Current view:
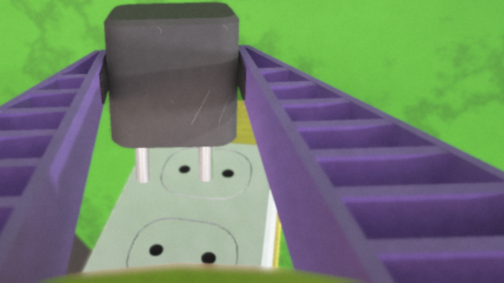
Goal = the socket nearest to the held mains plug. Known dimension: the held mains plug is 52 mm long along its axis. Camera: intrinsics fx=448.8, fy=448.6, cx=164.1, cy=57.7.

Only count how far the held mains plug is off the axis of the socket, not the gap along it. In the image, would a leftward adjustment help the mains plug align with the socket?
Yes

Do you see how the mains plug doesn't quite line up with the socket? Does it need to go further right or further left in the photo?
It needs to go further left.

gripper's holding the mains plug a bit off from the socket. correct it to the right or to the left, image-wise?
to the left

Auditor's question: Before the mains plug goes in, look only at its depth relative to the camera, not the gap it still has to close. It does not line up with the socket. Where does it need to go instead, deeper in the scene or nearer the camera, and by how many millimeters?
Deeper in the scene, 3.1 mm

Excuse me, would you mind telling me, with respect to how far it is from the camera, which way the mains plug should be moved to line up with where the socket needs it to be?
Farther from the camera

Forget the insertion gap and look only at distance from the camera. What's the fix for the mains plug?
Move it away from the camera.

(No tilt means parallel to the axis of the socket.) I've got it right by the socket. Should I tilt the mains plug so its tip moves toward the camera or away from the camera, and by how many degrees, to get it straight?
Tip away from the camera, 10.2°

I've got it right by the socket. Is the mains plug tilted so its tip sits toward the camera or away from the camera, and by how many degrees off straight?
Tip toward the camera, 10.2°

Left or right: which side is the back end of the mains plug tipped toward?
Right

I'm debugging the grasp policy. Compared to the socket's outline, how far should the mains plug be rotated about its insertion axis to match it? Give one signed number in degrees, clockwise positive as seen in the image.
16.7°

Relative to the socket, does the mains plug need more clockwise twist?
Yes.

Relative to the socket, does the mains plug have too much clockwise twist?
No.
